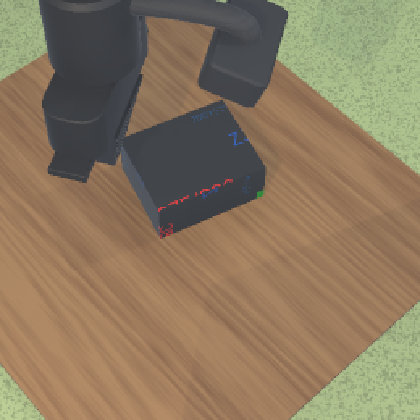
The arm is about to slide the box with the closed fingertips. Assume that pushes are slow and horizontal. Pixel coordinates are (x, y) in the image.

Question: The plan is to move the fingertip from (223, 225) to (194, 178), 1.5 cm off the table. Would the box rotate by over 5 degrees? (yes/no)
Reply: no
